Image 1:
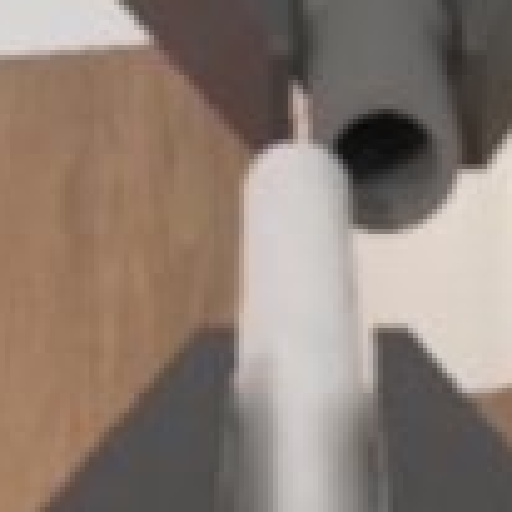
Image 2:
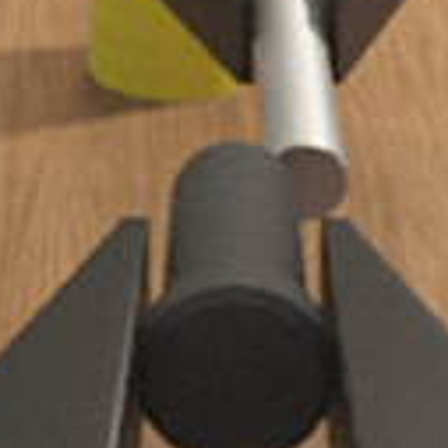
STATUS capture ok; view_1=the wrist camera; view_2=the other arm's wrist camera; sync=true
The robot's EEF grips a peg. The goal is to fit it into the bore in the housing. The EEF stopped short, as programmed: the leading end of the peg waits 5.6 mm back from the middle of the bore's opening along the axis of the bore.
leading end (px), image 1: [296, 192]
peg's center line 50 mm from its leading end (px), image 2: [288, 25]
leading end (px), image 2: [306, 182]
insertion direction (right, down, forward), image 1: [0.00, -0.29, 0.96]
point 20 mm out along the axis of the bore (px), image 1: [394, 258]
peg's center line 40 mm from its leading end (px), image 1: [301, 424]
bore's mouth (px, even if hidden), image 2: [234, 201]
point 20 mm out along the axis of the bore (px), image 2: [234, 124]
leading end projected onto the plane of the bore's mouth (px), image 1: [296, 167]
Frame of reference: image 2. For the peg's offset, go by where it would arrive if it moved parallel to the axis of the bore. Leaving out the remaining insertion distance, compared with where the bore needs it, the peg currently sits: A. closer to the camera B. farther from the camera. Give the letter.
B
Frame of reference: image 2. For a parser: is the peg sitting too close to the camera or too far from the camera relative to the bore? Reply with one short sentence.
It is too far from the camera.
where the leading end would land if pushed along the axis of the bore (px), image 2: [308, 206]
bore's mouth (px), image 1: [384, 162]
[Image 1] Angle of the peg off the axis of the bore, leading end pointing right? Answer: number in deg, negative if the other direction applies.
-0.3
